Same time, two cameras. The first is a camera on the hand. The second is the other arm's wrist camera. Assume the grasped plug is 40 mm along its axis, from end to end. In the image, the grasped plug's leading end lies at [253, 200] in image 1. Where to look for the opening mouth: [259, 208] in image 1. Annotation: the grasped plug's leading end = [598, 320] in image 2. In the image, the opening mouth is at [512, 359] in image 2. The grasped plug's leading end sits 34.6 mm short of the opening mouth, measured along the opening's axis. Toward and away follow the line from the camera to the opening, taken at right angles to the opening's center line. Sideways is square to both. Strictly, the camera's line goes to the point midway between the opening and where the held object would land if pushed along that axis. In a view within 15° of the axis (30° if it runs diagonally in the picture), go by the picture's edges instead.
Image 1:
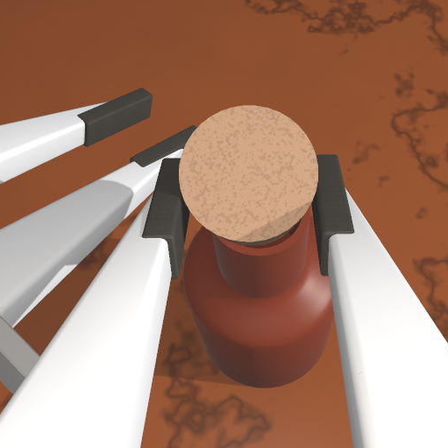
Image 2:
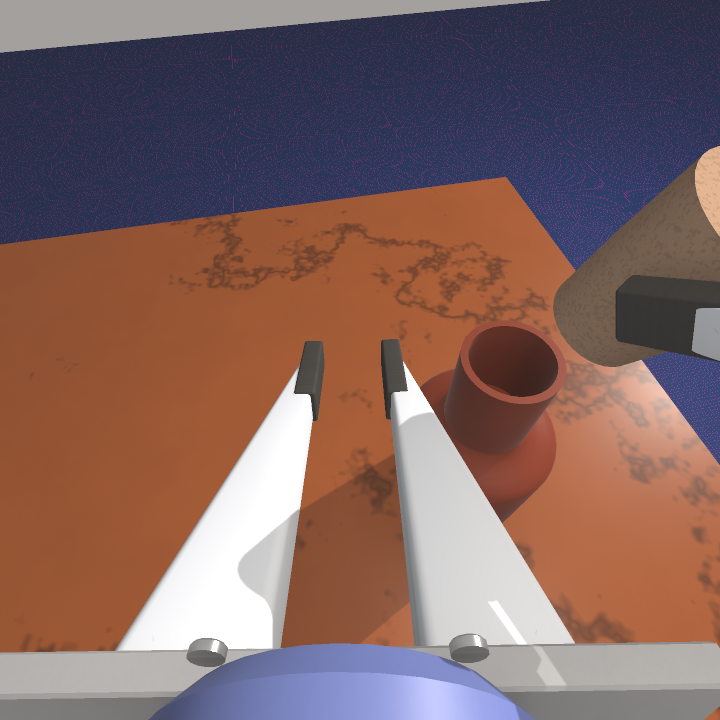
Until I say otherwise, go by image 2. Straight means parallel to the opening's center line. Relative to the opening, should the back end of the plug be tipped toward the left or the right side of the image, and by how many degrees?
Toward the left side, 19 degrees

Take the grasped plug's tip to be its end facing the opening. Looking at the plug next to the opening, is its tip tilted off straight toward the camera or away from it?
Its tip is tilted off away from the camera.

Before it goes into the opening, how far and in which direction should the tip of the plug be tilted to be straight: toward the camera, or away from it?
4° toward the camera

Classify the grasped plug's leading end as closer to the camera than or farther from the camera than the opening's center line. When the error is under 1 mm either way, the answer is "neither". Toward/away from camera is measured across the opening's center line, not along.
Closer

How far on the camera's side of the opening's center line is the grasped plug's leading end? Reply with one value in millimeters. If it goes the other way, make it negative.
4.3

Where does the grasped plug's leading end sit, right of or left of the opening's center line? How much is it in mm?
15.2 mm right

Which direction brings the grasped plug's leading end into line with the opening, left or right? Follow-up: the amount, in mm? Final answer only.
15.2 mm left

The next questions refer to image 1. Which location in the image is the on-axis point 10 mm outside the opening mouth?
[258, 194]

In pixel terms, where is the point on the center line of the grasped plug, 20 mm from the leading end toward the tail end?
[251, 188]

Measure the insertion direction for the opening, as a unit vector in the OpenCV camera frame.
[0.02, 0.50, 0.86]

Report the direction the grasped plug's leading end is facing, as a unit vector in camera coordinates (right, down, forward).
[0.01, 0.18, 0.98]

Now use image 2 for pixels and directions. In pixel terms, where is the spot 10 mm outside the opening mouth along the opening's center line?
[521, 341]

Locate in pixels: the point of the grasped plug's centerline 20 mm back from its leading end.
[667, 279]

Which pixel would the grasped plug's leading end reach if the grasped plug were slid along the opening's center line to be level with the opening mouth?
[550, 389]

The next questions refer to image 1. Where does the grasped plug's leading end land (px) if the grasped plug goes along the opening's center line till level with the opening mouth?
[256, 250]
